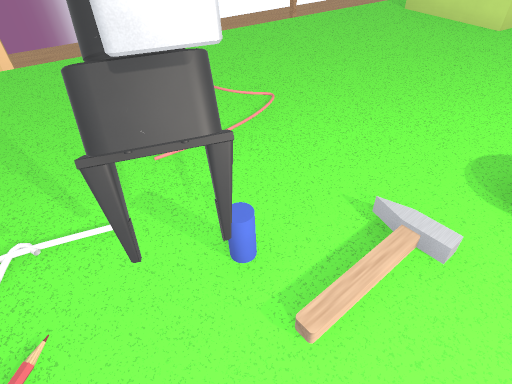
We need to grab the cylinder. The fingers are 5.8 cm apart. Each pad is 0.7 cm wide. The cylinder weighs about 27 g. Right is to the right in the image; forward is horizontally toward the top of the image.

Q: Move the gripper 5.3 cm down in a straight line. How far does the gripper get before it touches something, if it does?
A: All the way
